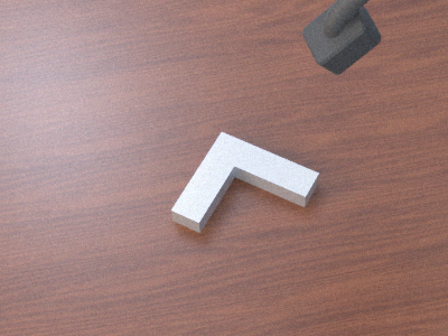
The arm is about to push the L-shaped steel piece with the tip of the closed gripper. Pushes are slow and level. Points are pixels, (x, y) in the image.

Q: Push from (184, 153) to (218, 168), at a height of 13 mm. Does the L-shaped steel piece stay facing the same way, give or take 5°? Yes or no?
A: Yes

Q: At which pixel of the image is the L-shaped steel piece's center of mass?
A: (239, 178)

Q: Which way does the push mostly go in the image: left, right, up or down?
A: right
